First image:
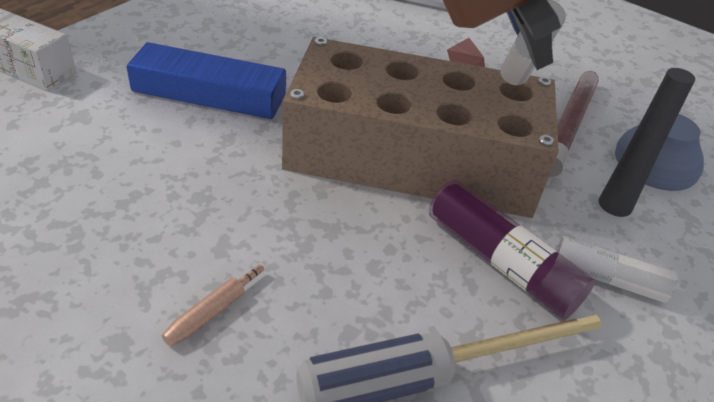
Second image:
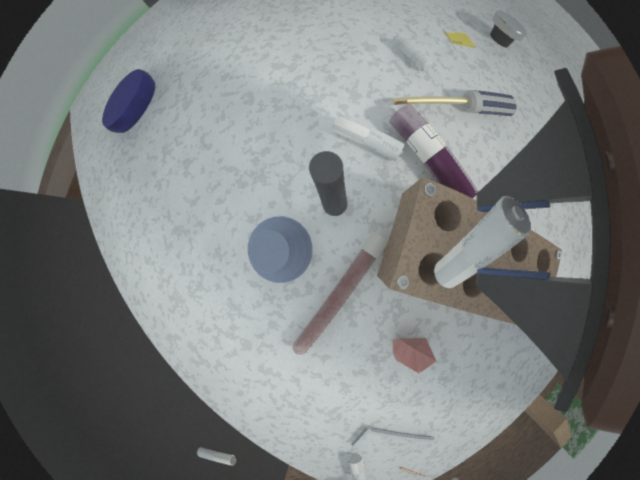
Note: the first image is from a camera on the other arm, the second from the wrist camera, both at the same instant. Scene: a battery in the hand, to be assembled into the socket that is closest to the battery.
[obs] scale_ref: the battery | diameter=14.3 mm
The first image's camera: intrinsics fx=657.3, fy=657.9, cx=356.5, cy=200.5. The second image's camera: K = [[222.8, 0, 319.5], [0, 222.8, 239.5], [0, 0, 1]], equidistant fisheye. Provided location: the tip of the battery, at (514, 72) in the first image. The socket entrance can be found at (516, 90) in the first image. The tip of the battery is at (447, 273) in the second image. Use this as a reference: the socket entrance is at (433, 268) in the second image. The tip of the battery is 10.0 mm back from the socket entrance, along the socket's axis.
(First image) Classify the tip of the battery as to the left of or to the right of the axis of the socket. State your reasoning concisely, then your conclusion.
Tip at (514, 72), socket at (516, 90)
Gap along the axis ≈ 10.0 mm
Pushed straight in, it lands at (509, 89)
Its miss has a component of 7.0 px left
Scale that way ≈ 2.05 px/mm
Offset = 7.0 / 2.05 = 3.4 mm
Answer: Left
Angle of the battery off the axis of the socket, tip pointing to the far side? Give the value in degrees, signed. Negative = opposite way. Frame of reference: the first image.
28
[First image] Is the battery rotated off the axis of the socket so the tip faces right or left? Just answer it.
Left
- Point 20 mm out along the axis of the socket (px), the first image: (527, 55)
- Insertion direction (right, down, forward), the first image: [-0.09, 0.71, 0.70]
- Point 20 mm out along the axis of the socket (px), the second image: (450, 274)
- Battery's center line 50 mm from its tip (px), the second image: (516, 214)
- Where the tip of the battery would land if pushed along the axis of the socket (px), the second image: (438, 270)
